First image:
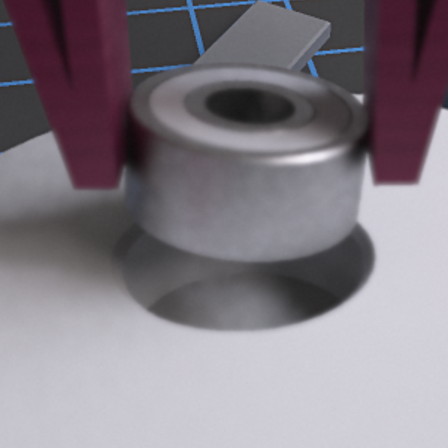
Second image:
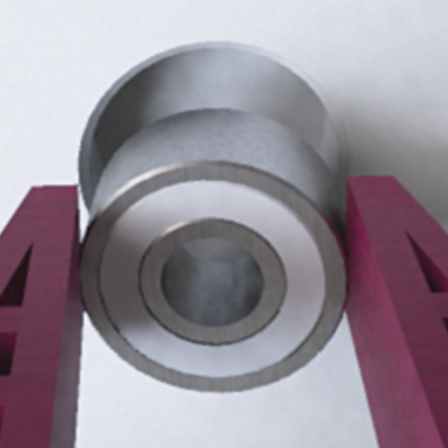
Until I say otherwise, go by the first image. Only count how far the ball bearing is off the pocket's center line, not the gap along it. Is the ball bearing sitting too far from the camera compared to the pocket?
Yes
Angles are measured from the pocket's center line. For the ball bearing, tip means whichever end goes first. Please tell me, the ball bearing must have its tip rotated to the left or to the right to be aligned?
To the right.
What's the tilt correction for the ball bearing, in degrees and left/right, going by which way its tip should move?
6° right
